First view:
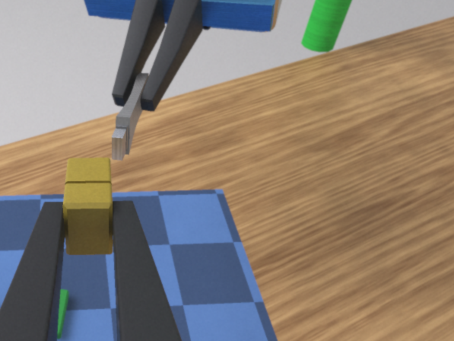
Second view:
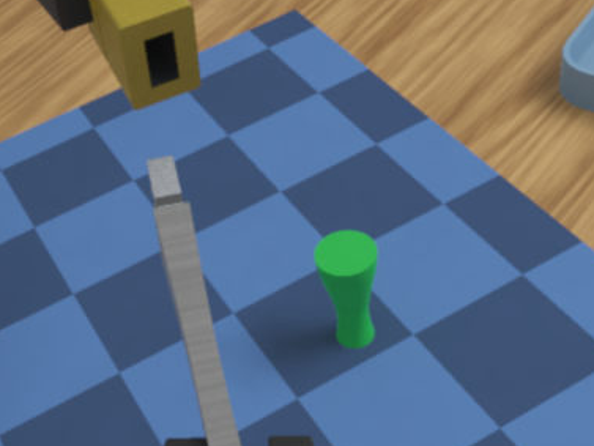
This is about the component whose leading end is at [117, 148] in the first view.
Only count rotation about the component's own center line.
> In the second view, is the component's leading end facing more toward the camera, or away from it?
away

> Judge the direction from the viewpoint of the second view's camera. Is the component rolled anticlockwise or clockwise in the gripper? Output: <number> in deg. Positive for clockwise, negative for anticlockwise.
1
